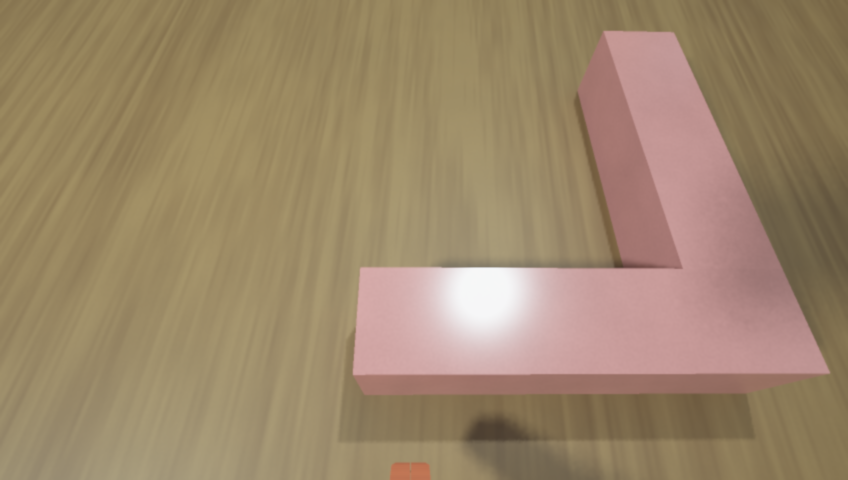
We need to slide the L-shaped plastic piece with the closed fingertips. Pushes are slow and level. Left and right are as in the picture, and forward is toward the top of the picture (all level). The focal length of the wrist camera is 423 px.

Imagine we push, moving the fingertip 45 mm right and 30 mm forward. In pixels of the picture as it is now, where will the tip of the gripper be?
(577, 347)

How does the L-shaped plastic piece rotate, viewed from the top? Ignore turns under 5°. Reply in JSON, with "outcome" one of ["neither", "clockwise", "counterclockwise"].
{"outcome": "neither"}
